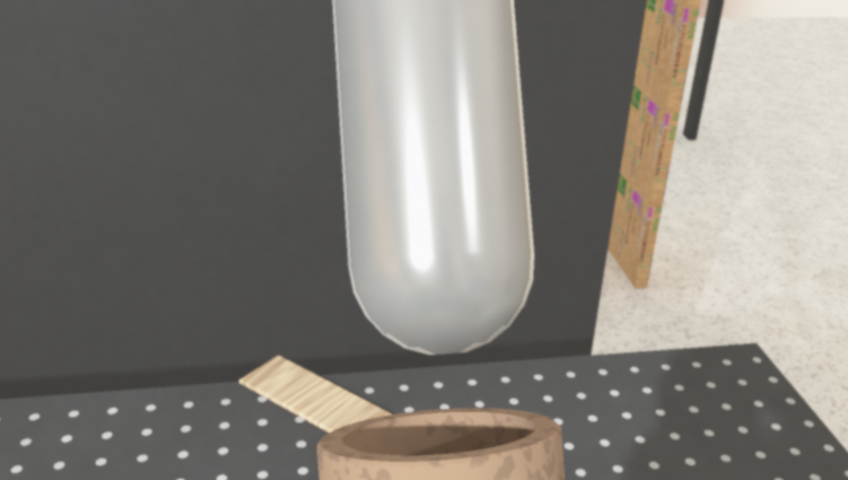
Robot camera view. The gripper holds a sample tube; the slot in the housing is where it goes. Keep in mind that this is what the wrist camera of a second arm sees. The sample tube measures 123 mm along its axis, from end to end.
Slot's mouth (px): (439,431)
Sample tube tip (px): (447,353)
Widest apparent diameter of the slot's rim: 192 px
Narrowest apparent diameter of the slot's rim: 41 px
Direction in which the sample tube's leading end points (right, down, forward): [0.07, 0.99, -0.09]
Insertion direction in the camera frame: [0.07, 1.00, 0.02]
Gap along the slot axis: 10.2 mm
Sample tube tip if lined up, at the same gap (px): (433,352)
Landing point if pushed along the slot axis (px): (453,433)
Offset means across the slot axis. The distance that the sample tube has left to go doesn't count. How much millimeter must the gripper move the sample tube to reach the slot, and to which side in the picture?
1.8 mm to the left
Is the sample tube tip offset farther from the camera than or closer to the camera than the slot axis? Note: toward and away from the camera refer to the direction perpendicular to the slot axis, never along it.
Closer
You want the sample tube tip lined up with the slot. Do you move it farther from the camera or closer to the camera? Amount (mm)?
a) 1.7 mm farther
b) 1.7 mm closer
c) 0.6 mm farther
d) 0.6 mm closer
a
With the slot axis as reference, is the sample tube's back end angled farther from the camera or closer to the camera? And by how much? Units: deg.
Farther, 6.6°
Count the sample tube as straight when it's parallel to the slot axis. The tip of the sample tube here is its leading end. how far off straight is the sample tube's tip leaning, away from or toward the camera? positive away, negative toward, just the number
-6.6°
